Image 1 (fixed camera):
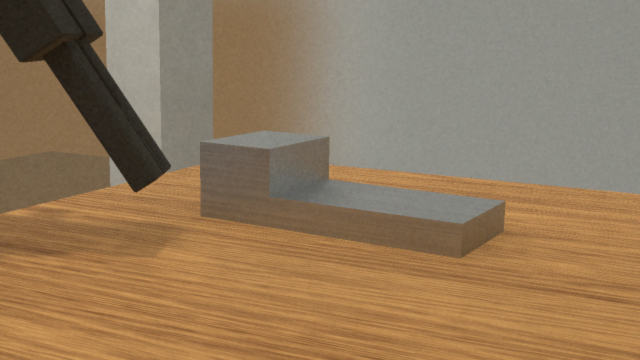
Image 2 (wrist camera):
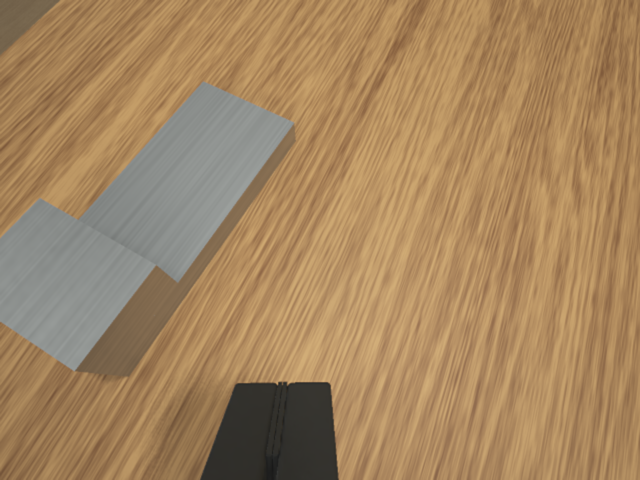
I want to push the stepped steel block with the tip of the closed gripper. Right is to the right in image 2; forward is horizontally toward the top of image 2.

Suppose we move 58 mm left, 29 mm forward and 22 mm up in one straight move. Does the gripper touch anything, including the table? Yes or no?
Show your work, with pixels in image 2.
Path of the gripper's tip: [283, 396] to [83, 289]
Height above the table: 30 mm to 52 mm
Nothing is in the way.
Answer: No
